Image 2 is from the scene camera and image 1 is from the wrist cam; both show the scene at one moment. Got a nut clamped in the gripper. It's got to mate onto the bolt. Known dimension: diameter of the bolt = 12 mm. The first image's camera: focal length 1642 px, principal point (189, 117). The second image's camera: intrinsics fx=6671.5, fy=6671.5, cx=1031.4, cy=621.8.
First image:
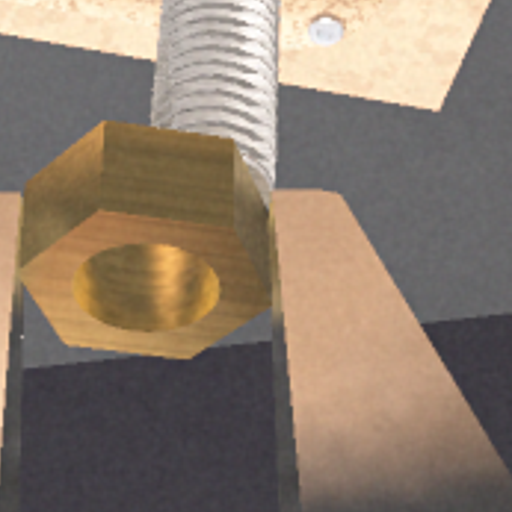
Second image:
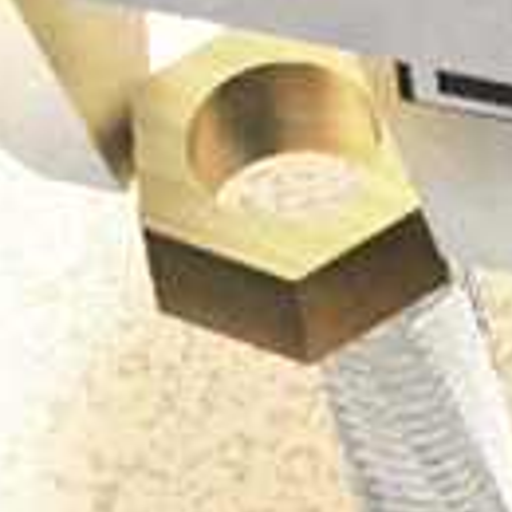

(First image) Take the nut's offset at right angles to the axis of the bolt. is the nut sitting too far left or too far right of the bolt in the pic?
too far left
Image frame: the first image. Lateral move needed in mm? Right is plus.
5.3 mm
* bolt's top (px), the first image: (209, 193)
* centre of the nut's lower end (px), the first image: (149, 197)
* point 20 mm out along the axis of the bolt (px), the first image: (198, 382)
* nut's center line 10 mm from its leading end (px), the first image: (146, 287)
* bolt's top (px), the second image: (380, 245)
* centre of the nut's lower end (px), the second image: (299, 230)
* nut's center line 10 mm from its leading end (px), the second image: (284, 141)
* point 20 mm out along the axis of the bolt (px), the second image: (338, 62)
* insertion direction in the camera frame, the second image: [0.05, 0.53, 0.85]
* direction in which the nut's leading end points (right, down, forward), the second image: [0.01, 0.52, 0.85]
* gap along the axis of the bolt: 0.6 mm
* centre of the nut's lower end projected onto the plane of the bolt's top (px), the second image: (301, 235)
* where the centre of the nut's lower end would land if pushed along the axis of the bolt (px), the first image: (149, 192)
